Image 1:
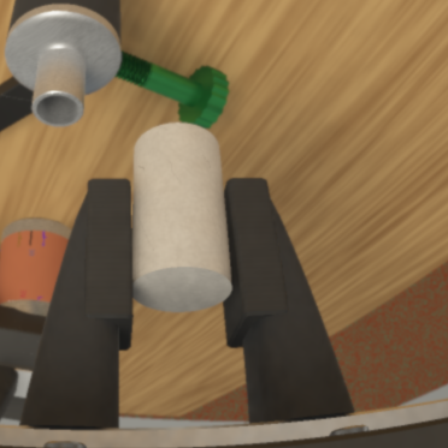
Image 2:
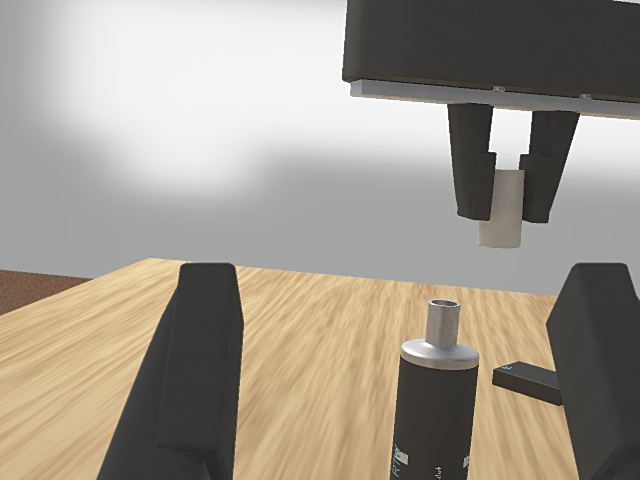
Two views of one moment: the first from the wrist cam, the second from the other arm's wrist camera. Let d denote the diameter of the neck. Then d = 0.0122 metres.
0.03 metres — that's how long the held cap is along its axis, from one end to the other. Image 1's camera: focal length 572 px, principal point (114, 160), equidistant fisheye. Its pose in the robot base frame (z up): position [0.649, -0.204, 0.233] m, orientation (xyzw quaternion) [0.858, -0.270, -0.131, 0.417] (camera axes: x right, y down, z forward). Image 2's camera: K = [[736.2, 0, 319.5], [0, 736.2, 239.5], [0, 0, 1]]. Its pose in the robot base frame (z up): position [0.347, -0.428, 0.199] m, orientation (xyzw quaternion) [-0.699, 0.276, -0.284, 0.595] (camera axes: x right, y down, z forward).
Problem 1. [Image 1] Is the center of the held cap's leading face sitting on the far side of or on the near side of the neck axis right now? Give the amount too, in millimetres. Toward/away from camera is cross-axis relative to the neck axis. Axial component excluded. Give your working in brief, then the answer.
Image 1: leading end at (176, 151), neck at (57, 110)
Image 2: leading end at (498, 245), neck at (444, 302)
Let g be the gap along the axis, d the offset away from image 1's camera, and s the offset to the right in image 1
s ≈ 25.3 mm
In image 1 it looks 5.8 mm out along the axis: 0.73 g + 0.68 d - 0.09 s = 5.8
In image 2 it looks 25.0 mm out along the axis: 0.98 g - 0.19 d + 0.07 s = 25.0
Solving: g = 21.5 mm, d = -11.2 mm
Answer: Near side, 11.2 mm

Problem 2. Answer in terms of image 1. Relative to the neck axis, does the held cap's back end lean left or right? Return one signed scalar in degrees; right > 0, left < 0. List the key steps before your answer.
Leading end at (176, 151)
30 mm back along its center line: (181, 288)
If it were straight, that would be at (187, 291)
The difference has a component of 7.3 px left
At about 5.99 px/mm, that's 7.3 / 5.99 = 1.2 mm
Its back end leans asin(1.2 / 30) = 2° that way, so its leading end points right
Answer: -2

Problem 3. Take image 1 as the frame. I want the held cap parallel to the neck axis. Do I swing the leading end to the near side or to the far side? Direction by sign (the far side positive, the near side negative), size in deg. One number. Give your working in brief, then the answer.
If it were straight, the held cap would be seen about 51° from end-on
It's seen about 49° from end-on
Its back end leans 51 - 49 = 2° to the near side, so its leading end points to the far side
Answer: -2

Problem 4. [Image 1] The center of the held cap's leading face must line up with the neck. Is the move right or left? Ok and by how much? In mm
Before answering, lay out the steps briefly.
Leading end at (176, 151), neck at (57, 110)
Gap along the axis ≈ 21.4 mm
Pushed straight on, it lands at (169, 75)
Its miss has a component of 111.9 px right
Scale that way ≈ 4.42 px/mm
Offset = 111.9 / 4.42 = 25.3 mm
Answer: Left, 25.3 mm

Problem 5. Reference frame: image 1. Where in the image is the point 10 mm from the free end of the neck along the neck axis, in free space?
(55, 142)

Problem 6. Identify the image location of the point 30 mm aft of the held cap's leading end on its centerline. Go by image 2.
(502, 170)

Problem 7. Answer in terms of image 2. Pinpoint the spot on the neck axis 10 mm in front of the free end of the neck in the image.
(446, 277)

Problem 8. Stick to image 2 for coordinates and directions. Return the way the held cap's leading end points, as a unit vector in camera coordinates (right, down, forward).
[-0.02, 0.99, 0.11]

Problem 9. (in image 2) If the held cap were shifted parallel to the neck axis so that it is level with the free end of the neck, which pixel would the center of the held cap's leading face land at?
(493, 298)

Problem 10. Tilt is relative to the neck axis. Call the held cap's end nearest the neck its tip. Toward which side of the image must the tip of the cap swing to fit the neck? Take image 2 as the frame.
Left

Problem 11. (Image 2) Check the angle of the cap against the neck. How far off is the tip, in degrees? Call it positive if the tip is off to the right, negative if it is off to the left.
+3°
